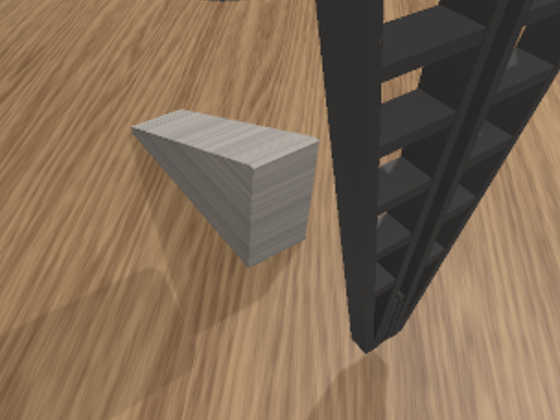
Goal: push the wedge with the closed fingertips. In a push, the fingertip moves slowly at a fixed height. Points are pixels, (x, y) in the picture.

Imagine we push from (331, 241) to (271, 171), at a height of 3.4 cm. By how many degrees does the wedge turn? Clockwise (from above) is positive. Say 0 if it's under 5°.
0
